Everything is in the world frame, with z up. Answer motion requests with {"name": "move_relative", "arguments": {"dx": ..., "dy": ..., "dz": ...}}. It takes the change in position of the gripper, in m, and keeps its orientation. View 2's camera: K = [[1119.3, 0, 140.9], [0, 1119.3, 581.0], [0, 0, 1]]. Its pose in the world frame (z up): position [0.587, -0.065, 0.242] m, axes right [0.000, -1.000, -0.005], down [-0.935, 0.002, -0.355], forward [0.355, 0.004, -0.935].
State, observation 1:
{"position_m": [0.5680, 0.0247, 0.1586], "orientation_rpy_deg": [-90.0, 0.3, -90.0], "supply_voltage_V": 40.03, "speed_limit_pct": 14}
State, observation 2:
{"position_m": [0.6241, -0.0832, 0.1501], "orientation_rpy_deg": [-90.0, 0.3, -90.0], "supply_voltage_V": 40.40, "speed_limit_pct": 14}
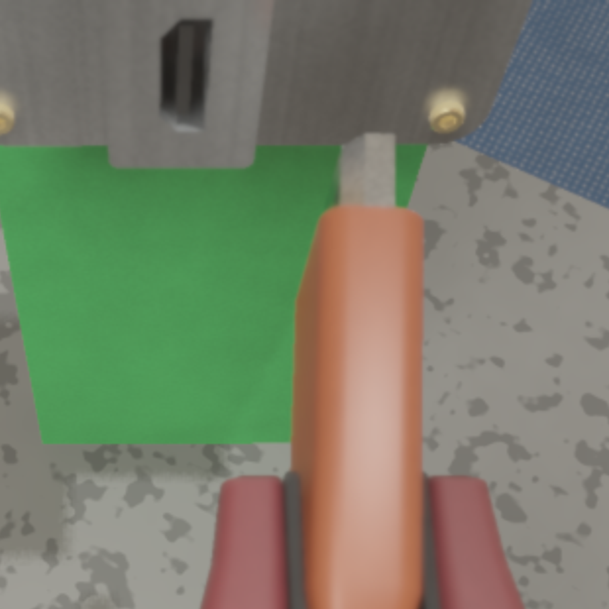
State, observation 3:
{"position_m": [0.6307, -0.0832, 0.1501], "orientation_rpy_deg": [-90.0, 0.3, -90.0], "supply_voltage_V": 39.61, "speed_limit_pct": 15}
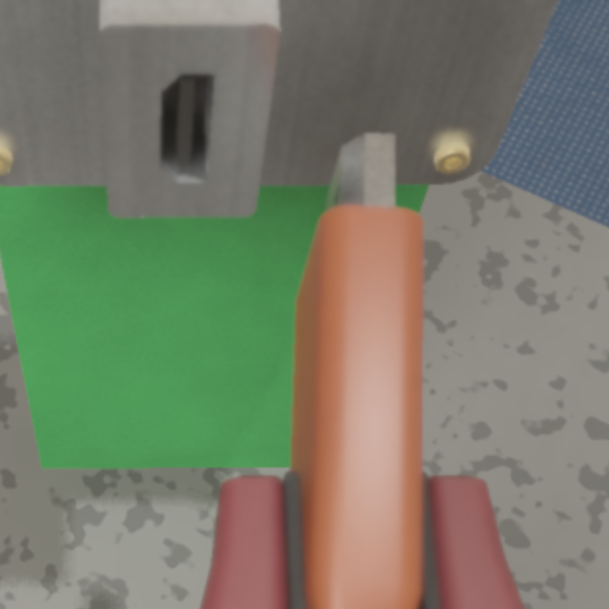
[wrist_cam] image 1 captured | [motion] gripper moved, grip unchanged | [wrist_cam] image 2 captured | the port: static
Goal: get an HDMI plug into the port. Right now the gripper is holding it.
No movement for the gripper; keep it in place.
{"name": "move_relative", "arguments": {"dx": 0.0000, "dy": 0.0000, "dz": 0.0000}}

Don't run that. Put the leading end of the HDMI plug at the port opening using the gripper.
{"name": "move_relative", "arguments": {"dx": 0.0037, "dy": 0.0165, "dz": 0.0020}}

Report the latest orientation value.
[-90.0, 0.3, -90.0]
